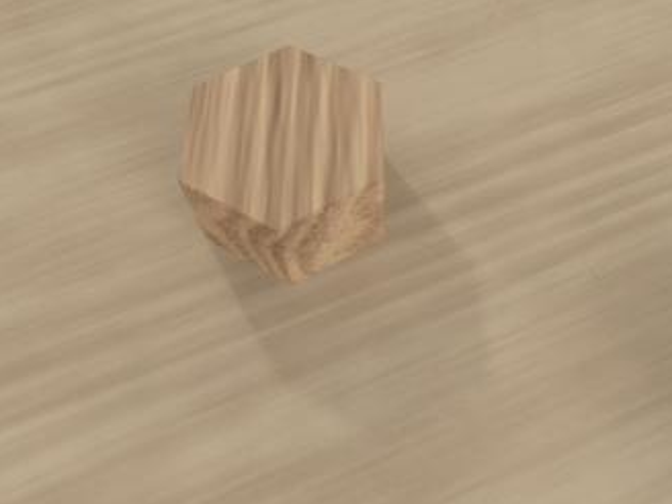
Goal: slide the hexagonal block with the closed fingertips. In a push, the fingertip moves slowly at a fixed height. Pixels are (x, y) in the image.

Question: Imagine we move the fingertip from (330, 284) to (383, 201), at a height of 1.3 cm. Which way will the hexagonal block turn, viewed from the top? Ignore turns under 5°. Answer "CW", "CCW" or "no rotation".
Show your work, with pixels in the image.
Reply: In the image, it goes mostly up.
The center of mass is at (290, 164). Projected to the push's height, it's at (292, 172).
The push's line passes right of the center of mass.
Pushing up, right of the center of mass, turns it counterclockwise.
Answer: CCW
